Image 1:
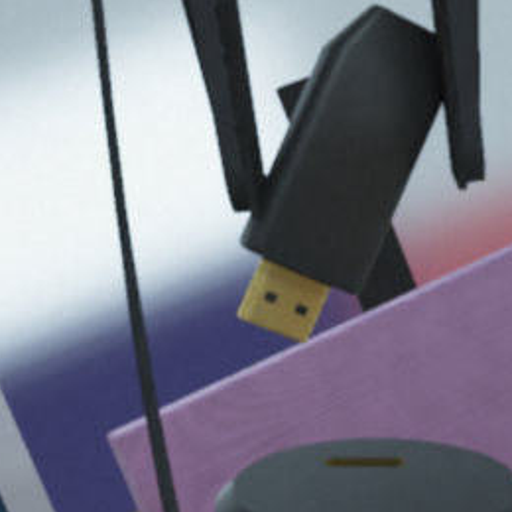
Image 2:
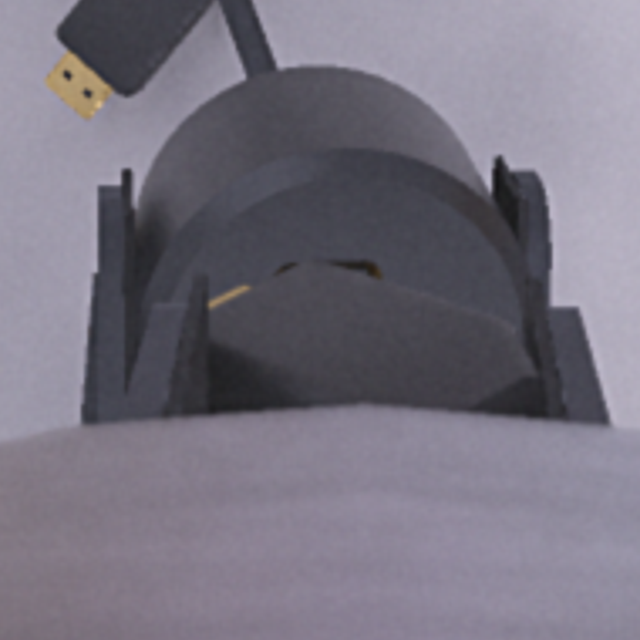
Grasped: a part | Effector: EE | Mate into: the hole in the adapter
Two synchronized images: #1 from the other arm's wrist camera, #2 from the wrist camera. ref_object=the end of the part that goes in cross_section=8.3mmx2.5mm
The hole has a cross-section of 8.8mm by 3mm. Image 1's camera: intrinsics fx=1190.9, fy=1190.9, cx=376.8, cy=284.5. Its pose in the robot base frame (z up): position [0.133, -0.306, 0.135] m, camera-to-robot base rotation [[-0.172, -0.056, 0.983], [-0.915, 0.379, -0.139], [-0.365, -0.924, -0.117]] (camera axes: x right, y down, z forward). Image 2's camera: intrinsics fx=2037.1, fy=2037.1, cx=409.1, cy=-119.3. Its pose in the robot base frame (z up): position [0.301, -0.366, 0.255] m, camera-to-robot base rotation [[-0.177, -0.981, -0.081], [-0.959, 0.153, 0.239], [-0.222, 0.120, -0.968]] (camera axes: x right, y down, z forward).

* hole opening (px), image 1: (364, 462)
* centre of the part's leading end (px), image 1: (271, 330)
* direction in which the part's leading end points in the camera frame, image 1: [-0.40, 0.92, 0.01]
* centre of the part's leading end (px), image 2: (210, 319)
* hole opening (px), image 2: (327, 279)
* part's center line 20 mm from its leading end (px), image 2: (350, 376)
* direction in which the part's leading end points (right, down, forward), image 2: [-0.53, 0.00, 0.85]
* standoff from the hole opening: 14 mm
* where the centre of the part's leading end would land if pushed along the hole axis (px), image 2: (201, 250)
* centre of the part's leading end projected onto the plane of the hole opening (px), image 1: (273, 453)
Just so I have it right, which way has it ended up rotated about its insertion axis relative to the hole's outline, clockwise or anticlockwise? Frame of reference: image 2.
Anticlockwise
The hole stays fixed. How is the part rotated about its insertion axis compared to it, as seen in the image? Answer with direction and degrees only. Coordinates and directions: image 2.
counterclockwise 15 degrees
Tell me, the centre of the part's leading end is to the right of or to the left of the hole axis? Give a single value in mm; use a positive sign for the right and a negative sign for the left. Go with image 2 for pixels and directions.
-9
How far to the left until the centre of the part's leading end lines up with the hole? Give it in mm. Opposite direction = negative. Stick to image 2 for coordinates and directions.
-9
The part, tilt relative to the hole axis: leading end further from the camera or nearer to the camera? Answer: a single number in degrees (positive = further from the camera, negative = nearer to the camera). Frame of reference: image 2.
+5
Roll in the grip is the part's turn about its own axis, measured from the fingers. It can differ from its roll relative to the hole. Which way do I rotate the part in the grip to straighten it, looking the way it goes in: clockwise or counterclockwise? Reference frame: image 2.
clockwise
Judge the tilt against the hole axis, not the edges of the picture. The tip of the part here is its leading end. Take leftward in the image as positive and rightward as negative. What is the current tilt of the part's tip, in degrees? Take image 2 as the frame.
25°
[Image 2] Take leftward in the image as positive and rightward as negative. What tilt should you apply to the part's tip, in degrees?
-25°
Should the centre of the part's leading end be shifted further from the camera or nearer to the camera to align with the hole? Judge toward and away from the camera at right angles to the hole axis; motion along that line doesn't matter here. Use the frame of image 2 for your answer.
further
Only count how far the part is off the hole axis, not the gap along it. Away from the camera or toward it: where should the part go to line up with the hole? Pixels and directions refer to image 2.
Away from it
